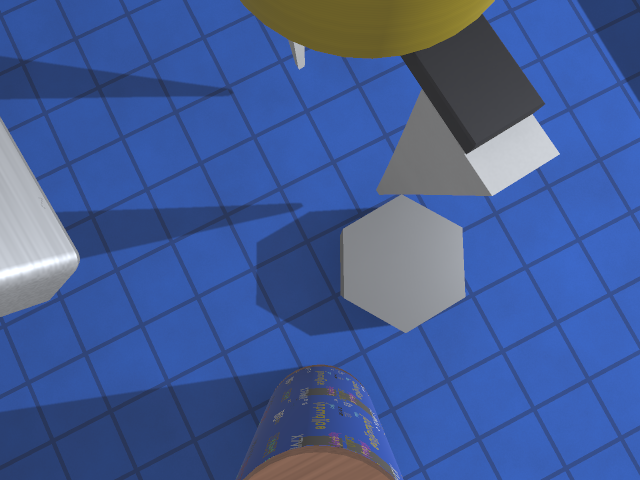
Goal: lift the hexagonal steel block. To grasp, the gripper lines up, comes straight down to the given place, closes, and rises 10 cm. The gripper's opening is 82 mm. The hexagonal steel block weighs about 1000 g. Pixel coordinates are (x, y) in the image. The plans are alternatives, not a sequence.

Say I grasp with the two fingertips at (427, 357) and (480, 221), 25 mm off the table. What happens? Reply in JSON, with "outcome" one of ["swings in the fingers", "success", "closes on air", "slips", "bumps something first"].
{"outcome": "slips"}

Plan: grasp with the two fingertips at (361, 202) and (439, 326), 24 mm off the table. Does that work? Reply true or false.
true

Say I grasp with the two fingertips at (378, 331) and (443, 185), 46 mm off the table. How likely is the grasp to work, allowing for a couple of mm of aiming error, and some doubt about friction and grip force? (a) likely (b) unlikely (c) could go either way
b

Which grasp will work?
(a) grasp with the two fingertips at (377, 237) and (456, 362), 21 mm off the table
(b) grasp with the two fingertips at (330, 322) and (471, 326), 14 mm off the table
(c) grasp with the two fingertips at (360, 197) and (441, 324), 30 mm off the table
(c)

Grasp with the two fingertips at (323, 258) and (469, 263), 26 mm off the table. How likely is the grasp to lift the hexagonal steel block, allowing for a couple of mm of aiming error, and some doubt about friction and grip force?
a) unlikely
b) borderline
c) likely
c

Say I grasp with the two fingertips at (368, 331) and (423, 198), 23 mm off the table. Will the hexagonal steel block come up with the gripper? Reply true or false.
true
